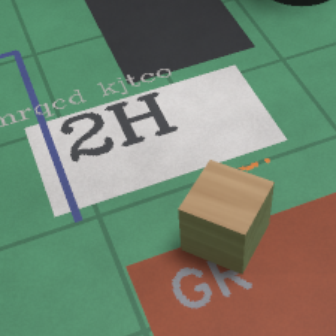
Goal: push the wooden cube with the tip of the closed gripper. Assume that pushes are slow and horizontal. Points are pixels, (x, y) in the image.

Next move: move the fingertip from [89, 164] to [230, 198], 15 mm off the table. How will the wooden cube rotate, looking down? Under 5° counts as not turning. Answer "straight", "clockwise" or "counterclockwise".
clockwise

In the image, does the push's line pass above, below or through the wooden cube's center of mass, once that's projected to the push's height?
Above it

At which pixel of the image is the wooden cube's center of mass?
[226, 217]

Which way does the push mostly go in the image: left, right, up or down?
right
